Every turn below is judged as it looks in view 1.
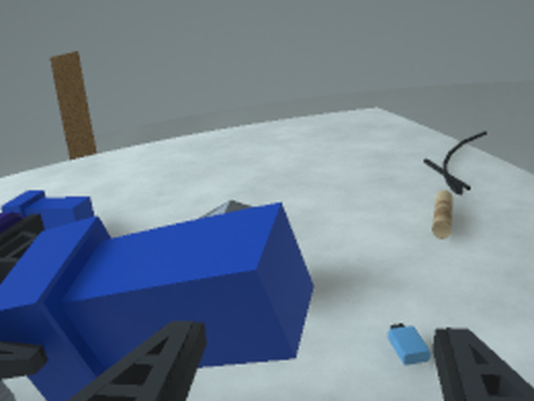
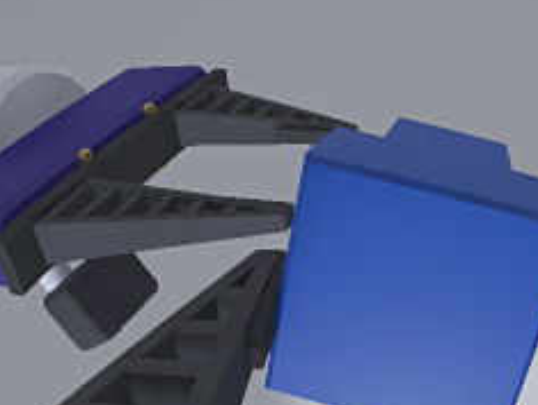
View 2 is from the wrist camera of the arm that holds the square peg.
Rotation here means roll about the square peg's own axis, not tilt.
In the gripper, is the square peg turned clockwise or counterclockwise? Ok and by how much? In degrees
counterclockwise, 13 degrees
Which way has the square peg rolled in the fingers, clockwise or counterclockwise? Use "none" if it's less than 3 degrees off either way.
counterclockwise
